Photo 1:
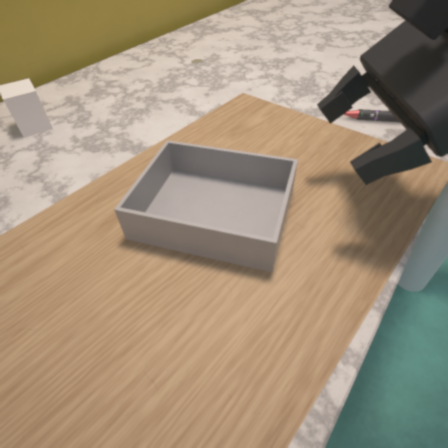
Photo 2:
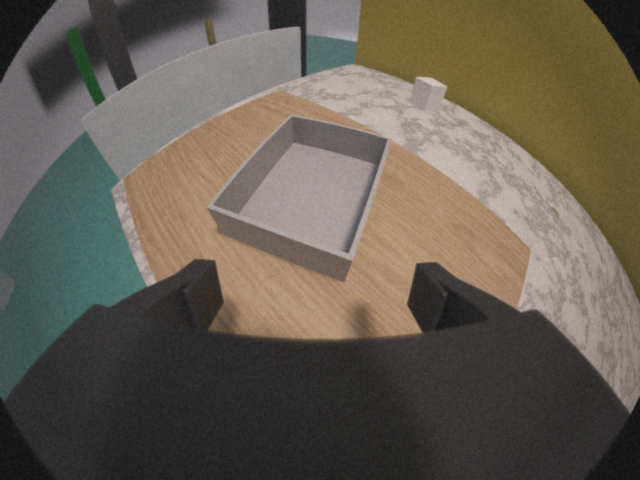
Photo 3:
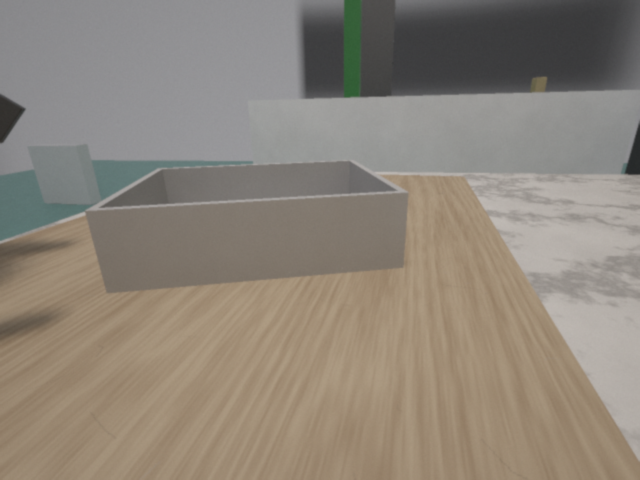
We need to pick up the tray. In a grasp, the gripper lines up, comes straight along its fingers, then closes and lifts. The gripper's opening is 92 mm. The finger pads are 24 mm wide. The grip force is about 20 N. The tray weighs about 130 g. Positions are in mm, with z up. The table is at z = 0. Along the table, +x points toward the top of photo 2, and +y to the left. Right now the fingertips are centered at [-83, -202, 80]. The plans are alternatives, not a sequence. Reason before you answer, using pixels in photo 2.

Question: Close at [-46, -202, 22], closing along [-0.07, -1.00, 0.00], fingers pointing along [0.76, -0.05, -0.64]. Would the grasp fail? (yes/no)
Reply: Open fingertips: [256, 259] and [374, 267]
Their height above the table: 22 mm
Way in: clear.
The fingers overlap it by 14 mm from their tips.
They only catch its edge, so the first finger pushes it aside.
Answer: yes

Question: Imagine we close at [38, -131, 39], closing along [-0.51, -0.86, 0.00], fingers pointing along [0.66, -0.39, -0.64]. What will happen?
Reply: Open fingertips: [212, 159] and [279, 189]
Their height above the table: 39 mm
Way in: clear.
The fingers overlap it by 21 mm from their tips.
Width at the pads: 7 mm
Once gripped, the pads press on it head-on.
Weight: about 130 g
Center of mass: [312, 184]
The pads can hold that.
Answer: It's held firmly, and lifts cleanly.
